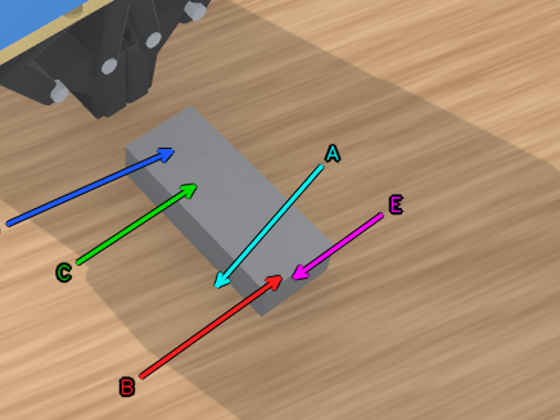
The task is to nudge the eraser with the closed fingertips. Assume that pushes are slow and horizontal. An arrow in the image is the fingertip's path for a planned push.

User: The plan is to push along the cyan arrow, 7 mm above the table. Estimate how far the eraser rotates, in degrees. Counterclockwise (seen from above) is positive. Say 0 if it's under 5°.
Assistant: -55
